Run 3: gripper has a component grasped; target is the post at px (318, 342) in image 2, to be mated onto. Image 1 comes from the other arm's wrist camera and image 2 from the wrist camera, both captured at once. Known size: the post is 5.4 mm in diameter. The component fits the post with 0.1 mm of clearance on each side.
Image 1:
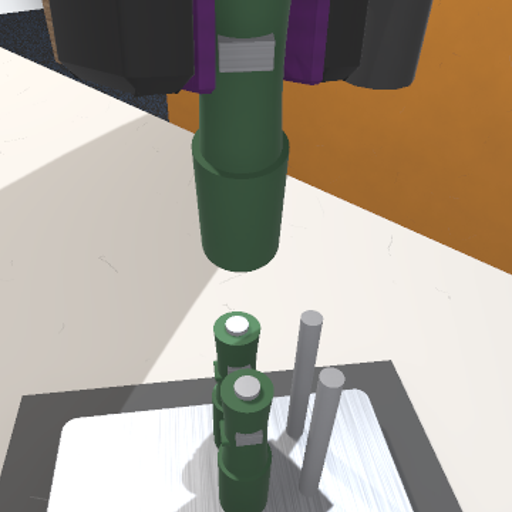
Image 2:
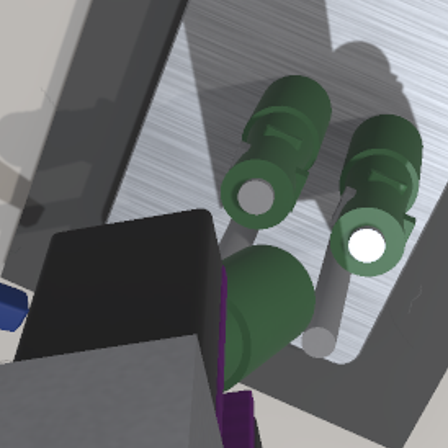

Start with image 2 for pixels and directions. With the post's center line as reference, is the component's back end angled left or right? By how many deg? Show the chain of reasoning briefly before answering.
Leading end at (266, 294)
10 mm back along its center line: (235, 315)
If it were straight, that would be at (254, 328)
The difference has a component of 22.2 px left
At about 8.39 px/mm, that's 22.2 / 8.39 = 2.6 mm
Its back end leans asin(2.6 / 10) = 15° that way, so its leading end points right
Final answer: Left, 15°
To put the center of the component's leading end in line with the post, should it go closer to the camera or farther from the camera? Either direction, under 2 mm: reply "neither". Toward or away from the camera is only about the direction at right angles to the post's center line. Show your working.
Image 2: leading end at (266, 294), post at (318, 342)
Image 1: leading end at (240, 241), post at (312, 317)
Let g be the gap along the axis, d the offset away from image 2's camera, and s the offset to the right in image 2
s ≈ -8.8 mm
In image 2 it looks -4.3 mm out along the axis: 0.45 g + 0.89 d + 0.04 s = -4.3
In image 1 it looks 10.9 mm out along the axis: 0.72 g + 0.32 d + 0.61 s = 10.9
Solving: g = 31.7 mm, d = -20.5 mm
Final answer: Farther
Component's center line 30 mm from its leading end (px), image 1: (240, 82)
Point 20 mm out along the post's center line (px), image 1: (322, 250)
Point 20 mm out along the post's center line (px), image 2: (303, 404)
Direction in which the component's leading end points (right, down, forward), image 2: [0.46, -0.26, 0.85]
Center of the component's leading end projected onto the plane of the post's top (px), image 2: (297, 209)
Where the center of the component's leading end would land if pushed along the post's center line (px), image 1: (238, 362)
